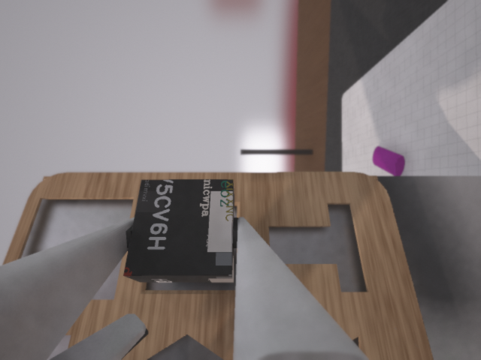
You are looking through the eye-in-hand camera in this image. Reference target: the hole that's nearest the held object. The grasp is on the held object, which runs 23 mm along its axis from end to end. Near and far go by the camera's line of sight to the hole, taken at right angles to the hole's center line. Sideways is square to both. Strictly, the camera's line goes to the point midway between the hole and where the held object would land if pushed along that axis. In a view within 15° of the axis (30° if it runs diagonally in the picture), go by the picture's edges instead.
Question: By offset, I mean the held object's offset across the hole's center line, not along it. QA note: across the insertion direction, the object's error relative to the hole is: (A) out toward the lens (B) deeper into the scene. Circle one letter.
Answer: A
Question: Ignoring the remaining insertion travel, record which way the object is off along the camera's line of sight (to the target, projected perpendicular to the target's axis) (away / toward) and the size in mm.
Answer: Toward, 1.0 mm
